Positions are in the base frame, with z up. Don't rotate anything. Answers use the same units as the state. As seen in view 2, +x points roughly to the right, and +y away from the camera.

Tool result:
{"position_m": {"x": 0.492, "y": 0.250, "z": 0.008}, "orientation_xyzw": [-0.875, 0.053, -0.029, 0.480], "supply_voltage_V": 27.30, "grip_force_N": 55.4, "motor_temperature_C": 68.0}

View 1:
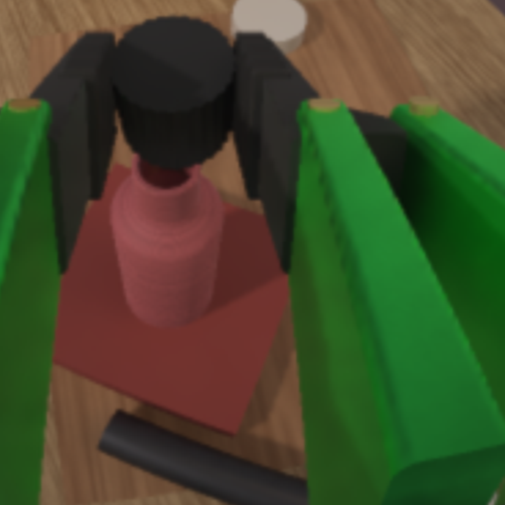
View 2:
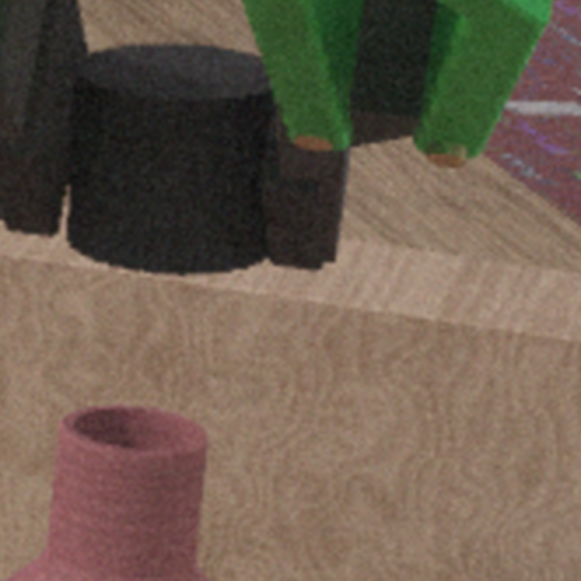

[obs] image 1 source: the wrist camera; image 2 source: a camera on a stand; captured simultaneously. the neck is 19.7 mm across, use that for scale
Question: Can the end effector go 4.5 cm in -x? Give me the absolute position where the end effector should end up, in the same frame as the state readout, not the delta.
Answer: {"x": 0.447, "y": 0.250, "z": 0.008}
